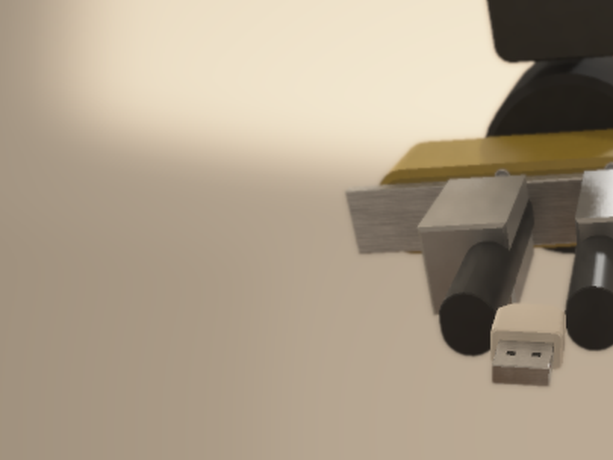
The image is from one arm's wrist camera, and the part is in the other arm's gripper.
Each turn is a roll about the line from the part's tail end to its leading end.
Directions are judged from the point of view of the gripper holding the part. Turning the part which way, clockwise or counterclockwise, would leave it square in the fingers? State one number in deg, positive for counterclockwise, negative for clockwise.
-7
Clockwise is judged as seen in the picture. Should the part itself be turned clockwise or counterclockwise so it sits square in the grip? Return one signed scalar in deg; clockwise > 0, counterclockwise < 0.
-7
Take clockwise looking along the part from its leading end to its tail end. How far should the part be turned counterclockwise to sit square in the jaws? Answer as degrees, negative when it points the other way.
+7
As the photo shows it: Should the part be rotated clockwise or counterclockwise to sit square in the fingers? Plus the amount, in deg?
Counterclockwise, 7°
